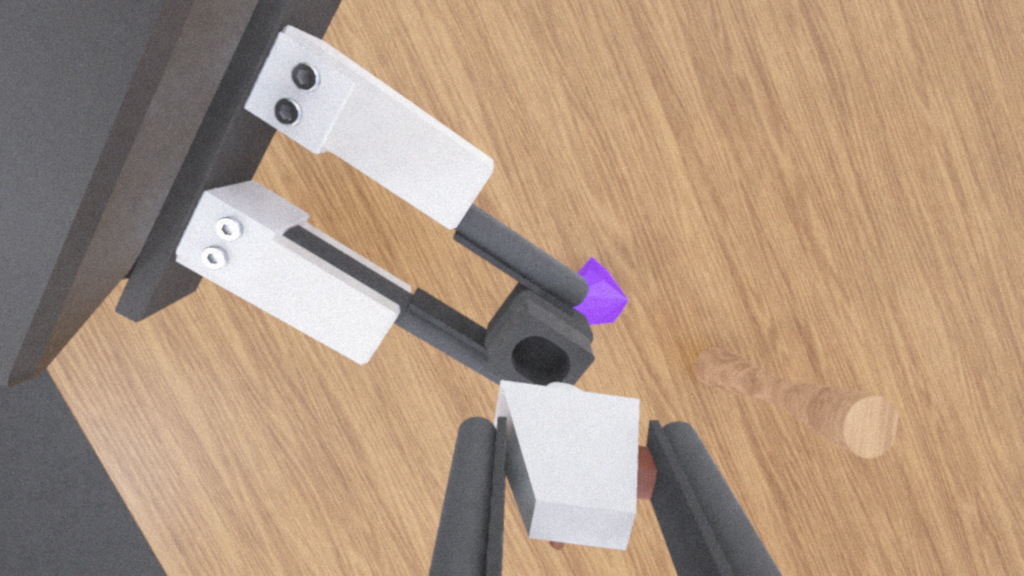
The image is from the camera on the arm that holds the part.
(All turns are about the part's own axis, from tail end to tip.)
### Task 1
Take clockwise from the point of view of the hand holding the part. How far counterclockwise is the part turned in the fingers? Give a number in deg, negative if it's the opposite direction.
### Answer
-7
